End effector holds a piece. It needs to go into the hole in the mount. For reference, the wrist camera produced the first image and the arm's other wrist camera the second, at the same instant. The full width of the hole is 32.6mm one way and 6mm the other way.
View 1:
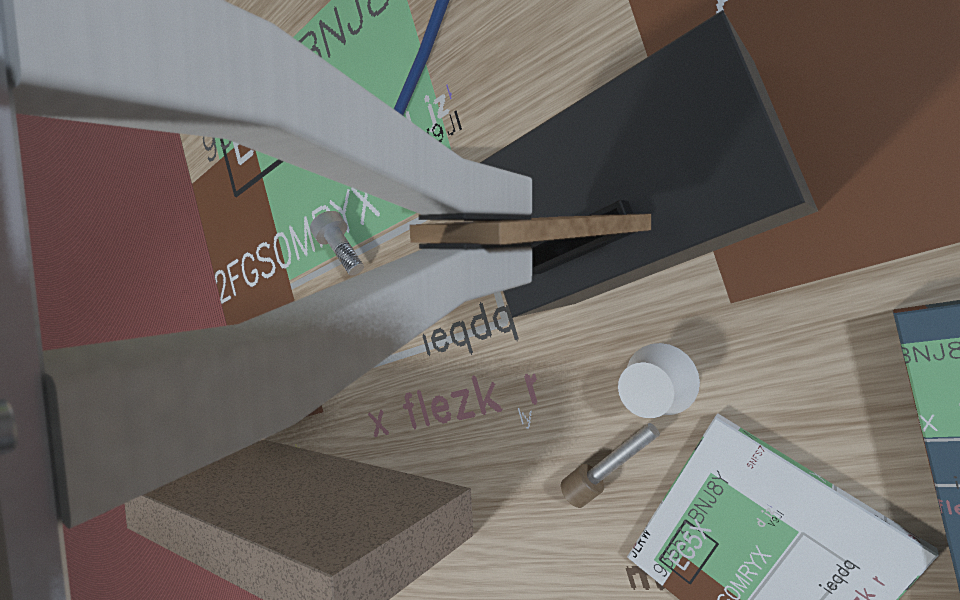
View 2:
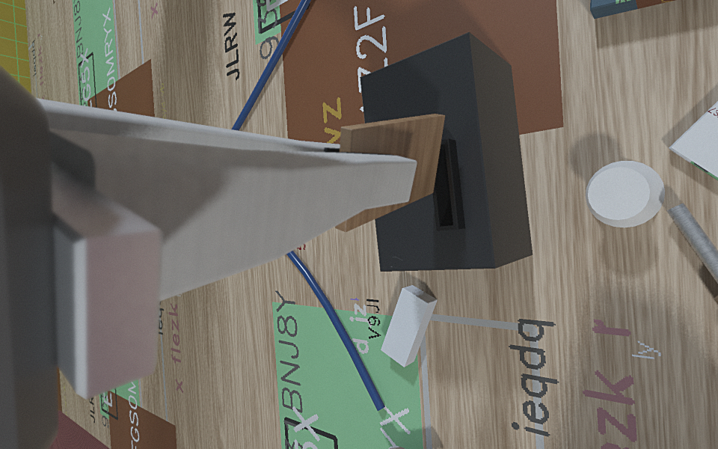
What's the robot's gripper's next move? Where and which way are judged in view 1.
Tilt the piece's tail end 4° toward the top of the picture and 12° toward the viewer, pivoting on its leading end. Roll it 23° anticlockwise, as seen from its tail end. Shift the piece 5.2 mm toward the bottom of the picture and 11.1 mm away from the viewer. Then slide it straight in.

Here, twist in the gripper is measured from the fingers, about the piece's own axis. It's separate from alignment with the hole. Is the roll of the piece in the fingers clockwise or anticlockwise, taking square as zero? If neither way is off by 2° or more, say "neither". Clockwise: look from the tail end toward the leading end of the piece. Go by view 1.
neither
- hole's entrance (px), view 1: (572, 239)
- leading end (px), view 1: (602, 222)
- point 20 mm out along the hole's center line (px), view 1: (541, 239)
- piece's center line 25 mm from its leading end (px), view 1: (546, 226)
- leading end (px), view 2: (434, 154)
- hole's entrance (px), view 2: (442, 185)
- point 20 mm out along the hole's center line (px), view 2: (416, 184)
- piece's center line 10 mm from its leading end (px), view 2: (421, 158)
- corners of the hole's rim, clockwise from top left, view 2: (431, 147), (444, 143), (453, 225), (439, 226)
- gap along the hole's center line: 3.9 mm
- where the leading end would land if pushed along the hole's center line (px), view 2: (438, 155)
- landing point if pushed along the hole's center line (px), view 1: (607, 223)

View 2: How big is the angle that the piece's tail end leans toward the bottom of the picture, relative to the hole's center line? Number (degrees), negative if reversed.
13

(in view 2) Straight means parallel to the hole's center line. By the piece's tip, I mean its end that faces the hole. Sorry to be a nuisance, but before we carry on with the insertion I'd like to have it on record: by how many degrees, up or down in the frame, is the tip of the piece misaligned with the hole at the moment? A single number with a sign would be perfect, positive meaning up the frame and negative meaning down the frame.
+13°
